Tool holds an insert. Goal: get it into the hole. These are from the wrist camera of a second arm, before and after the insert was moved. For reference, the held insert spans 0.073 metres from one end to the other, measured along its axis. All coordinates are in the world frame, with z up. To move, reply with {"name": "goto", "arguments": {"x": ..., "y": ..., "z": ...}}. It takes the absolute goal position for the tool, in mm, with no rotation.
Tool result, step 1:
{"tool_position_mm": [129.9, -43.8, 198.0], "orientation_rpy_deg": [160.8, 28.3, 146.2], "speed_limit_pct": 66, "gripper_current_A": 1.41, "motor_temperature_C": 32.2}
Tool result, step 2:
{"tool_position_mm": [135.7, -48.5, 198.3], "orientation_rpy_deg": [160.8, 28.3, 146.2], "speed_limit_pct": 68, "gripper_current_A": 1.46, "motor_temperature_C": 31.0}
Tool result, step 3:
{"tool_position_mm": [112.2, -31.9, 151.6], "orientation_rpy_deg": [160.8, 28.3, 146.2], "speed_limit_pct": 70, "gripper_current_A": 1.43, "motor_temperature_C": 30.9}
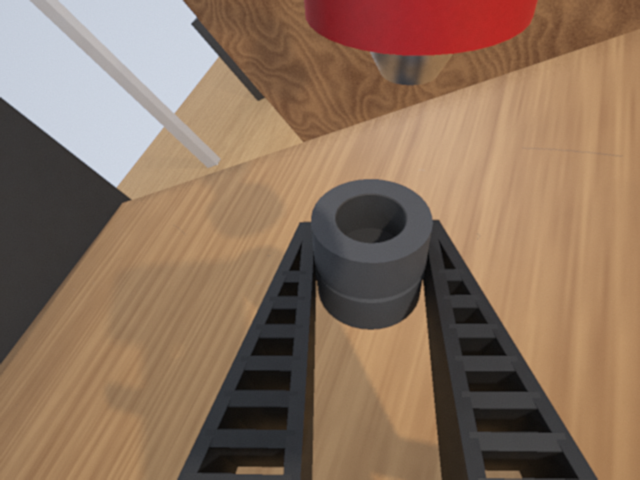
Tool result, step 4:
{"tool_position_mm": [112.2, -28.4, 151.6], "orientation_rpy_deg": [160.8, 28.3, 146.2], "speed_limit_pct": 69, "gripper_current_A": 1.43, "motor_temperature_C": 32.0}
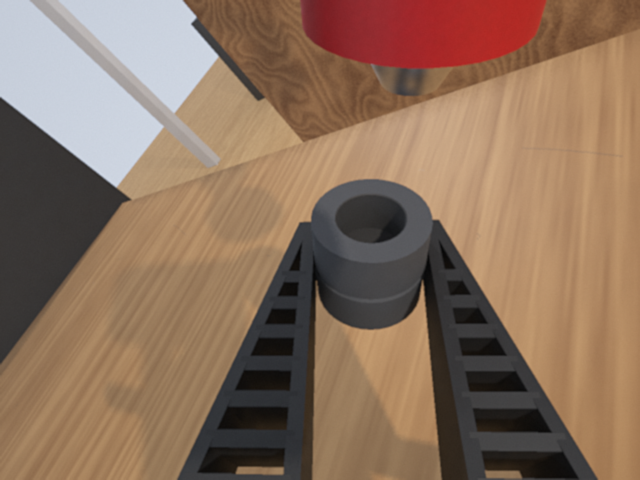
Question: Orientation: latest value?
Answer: [160.8, 28.3, 146.2]
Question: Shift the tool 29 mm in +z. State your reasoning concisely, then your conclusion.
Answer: Now at [112.2, -28.4, 151.6]
Move by [0.0, 0.0, 29.0]
x: 112.2 + 0.0 = 112.2
y: -28.4 + 0.0 = -28.4
z: 151.6 + 29.0 = 180.6
Final answer: {"name": "goto", "arguments": {"x": 112.2, "y": -28.4, "z": 180.6}}
